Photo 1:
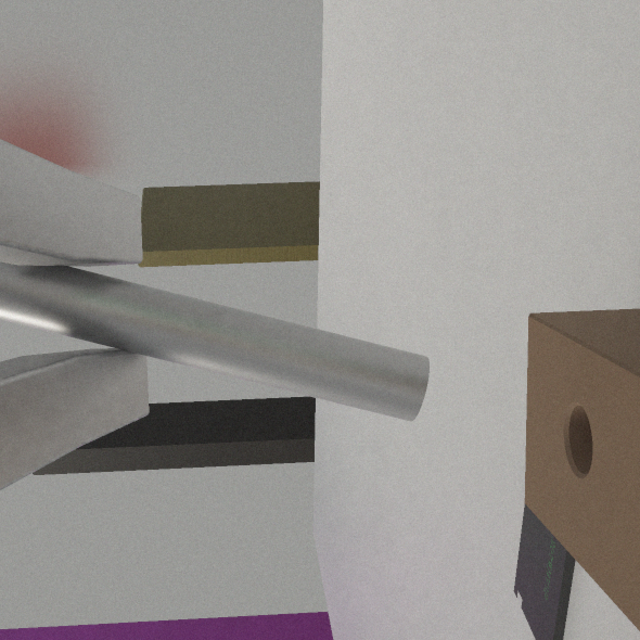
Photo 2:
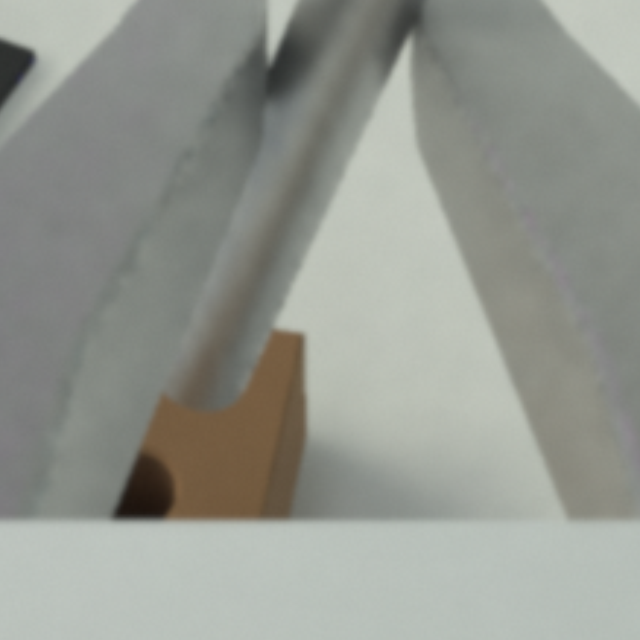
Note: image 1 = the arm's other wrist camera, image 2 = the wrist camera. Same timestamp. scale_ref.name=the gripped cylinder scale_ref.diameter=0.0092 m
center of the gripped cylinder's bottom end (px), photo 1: (418, 388)
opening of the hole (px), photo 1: (577, 439)
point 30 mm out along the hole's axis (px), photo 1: (363, 450)
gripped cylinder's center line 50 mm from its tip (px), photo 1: (62, 299)
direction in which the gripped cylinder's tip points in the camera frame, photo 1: [0.97, 0.24, 0.05]
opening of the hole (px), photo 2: (128, 490)
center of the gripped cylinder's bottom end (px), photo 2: (199, 368)
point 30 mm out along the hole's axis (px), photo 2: (106, 311)
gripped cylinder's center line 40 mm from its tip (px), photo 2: (319, 94)
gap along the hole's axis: 22.3 mm
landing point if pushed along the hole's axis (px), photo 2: (209, 497)
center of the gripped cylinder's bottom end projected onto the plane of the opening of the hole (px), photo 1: (577, 381)
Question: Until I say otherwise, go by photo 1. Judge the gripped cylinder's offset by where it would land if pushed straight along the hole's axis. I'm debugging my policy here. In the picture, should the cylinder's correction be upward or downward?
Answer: Downward
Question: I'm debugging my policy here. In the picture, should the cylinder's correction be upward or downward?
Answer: Downward
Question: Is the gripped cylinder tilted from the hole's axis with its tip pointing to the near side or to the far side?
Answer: far side
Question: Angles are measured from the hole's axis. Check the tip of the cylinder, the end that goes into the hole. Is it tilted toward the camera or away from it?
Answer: Away from it
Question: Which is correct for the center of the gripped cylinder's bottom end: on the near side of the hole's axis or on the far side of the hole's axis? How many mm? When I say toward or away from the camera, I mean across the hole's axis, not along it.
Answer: near side, 1.8 mm
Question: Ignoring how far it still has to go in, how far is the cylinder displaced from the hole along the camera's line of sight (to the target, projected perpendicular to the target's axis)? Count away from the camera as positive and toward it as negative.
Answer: -1.8 mm
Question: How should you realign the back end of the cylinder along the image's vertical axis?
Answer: Tilt it down
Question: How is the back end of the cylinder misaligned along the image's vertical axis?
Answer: Tilted up
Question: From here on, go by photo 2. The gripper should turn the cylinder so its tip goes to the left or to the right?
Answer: So the tip goes to the right.
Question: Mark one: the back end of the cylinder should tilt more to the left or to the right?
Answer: left
